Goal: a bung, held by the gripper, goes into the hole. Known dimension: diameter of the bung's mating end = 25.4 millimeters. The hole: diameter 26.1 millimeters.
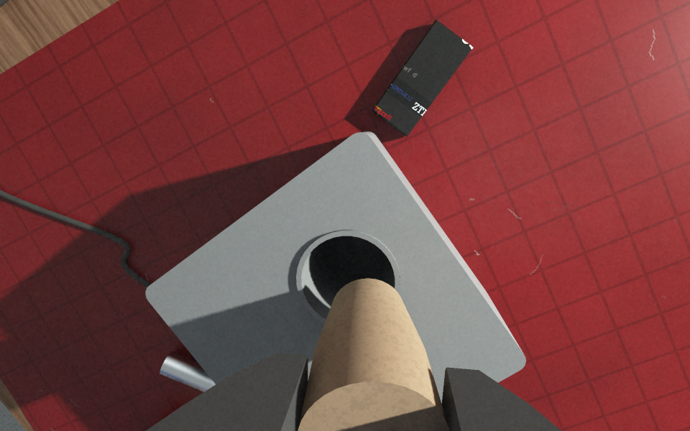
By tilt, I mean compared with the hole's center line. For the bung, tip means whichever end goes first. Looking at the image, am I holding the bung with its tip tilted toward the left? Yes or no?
Yes
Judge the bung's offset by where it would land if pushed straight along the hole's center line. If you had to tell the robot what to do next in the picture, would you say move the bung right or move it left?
I'd say move it left.
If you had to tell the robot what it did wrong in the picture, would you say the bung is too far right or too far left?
I'd say it's too far right.
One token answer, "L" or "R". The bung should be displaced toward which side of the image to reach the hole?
L
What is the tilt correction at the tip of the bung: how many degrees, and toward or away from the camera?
7° away from the camera
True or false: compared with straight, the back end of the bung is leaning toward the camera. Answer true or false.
false
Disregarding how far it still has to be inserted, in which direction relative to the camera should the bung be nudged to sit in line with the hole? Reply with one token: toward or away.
toward
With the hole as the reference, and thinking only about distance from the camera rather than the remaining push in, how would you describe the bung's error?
Further from the camera than the target
